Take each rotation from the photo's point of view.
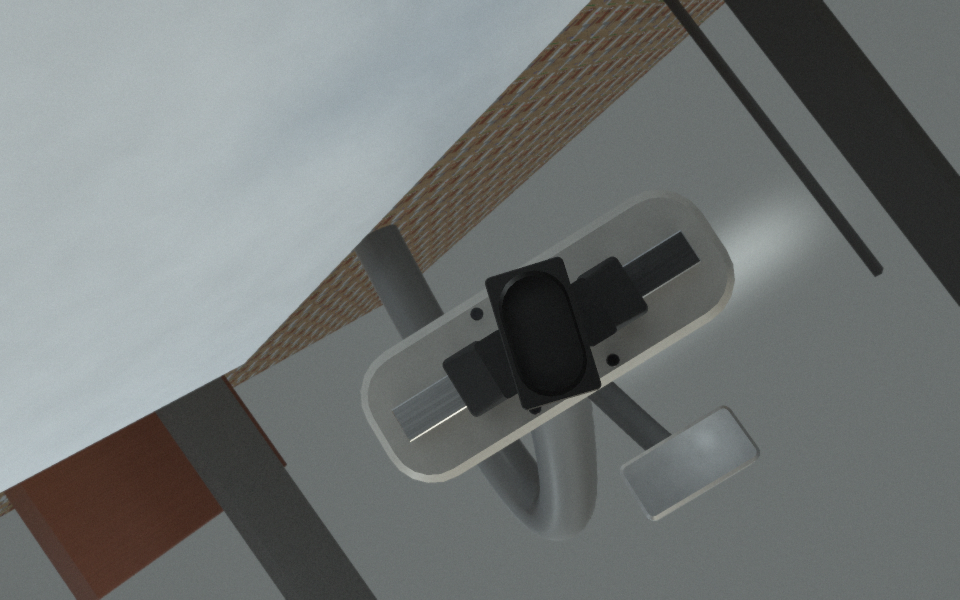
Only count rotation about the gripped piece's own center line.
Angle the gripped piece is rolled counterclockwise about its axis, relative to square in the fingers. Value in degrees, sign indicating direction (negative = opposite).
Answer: -15
